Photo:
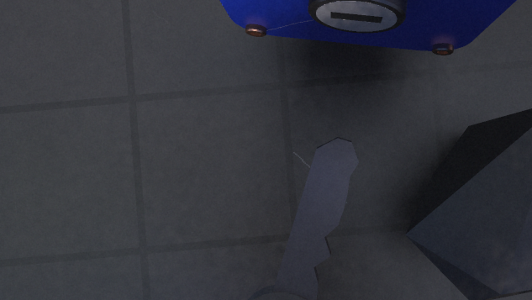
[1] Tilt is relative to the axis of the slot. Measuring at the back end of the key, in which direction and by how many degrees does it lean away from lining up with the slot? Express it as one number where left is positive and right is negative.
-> +12°
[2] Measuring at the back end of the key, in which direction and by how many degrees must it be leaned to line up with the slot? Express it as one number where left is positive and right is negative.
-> -12°
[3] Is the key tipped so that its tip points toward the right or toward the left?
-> Its tip points toward the right.
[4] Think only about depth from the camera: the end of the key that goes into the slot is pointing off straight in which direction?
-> Toward the camera
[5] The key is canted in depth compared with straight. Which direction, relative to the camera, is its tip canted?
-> Toward the camera
